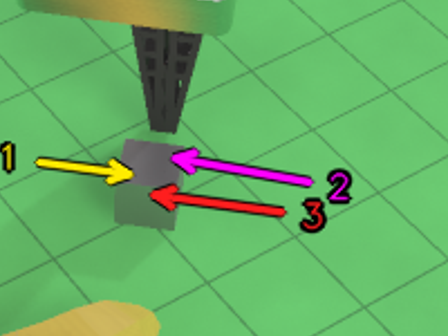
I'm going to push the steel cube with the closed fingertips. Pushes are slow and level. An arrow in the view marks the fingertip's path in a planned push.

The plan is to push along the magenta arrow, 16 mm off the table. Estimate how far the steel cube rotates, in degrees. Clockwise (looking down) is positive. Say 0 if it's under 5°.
-15
